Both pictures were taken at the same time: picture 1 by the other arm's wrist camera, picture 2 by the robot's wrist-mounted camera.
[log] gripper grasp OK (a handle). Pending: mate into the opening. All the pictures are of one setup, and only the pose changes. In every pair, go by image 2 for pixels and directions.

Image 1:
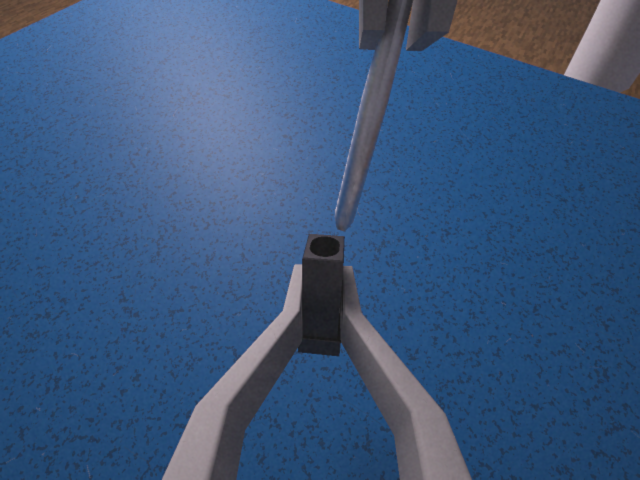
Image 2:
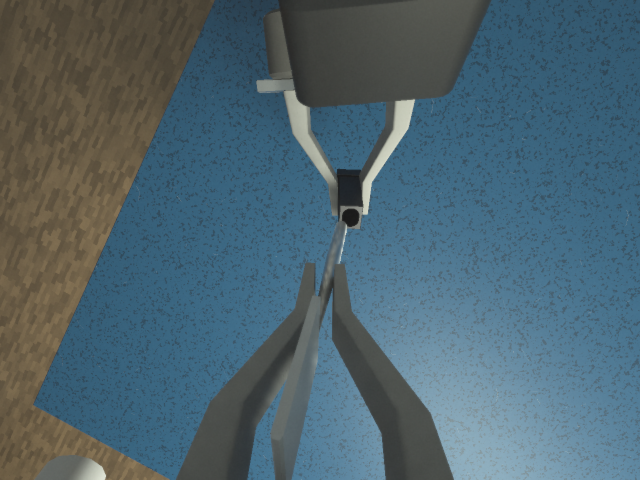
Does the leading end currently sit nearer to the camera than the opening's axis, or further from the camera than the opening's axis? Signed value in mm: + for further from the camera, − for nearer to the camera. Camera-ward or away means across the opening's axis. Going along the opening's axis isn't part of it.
-1.3
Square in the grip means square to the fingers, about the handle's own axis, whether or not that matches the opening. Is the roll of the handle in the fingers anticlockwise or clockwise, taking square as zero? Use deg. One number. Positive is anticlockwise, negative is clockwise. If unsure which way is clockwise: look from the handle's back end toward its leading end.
-1
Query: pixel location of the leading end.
[341, 225]
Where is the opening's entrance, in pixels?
[350, 217]

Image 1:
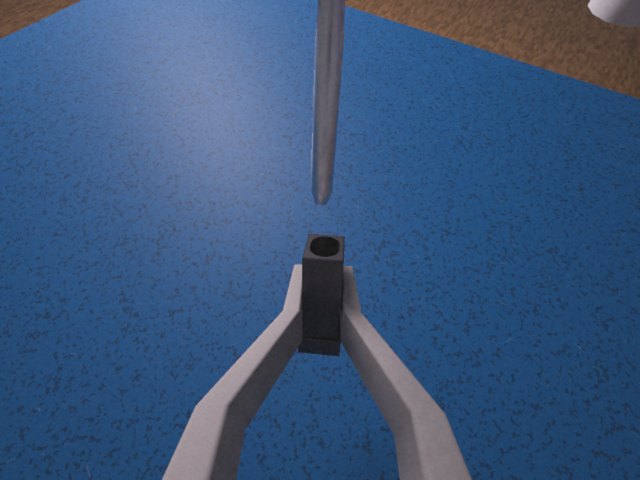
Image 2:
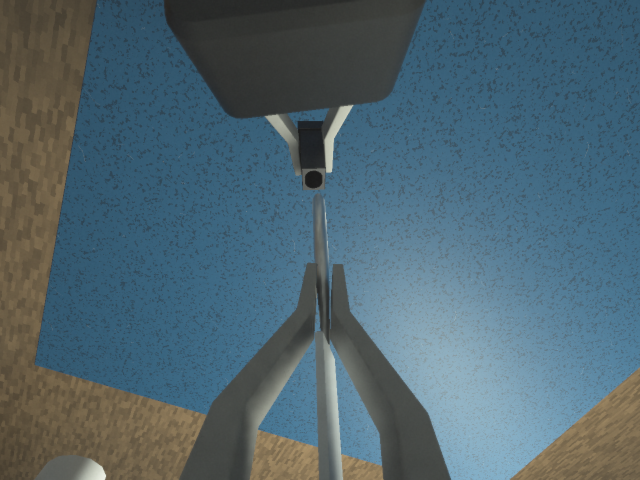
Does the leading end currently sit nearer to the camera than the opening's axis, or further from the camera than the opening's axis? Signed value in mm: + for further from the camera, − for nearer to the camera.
-3.9
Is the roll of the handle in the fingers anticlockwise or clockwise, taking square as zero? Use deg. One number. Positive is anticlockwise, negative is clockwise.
+10
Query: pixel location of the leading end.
[318, 197]
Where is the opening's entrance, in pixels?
[313, 179]
